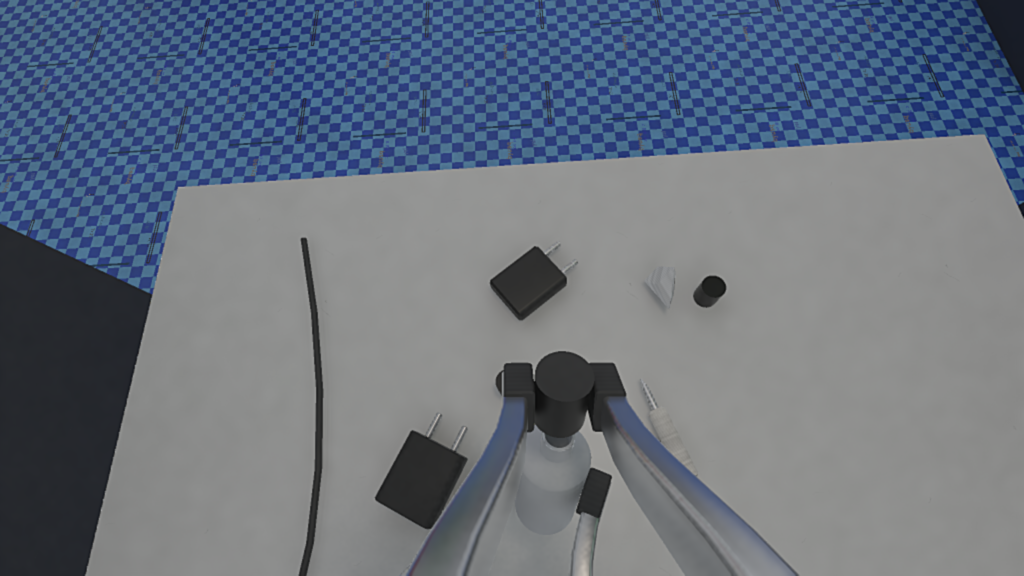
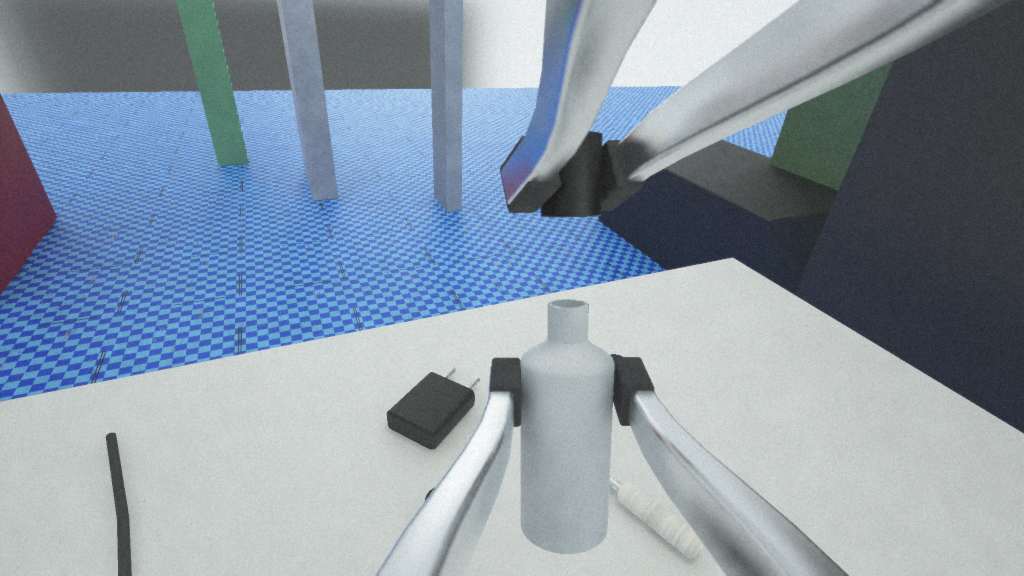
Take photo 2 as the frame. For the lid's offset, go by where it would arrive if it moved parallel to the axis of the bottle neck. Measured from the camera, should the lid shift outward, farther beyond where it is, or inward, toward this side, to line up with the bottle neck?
Outward
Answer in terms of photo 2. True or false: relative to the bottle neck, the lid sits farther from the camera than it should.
False
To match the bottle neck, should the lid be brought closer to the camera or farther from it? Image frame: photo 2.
Farther
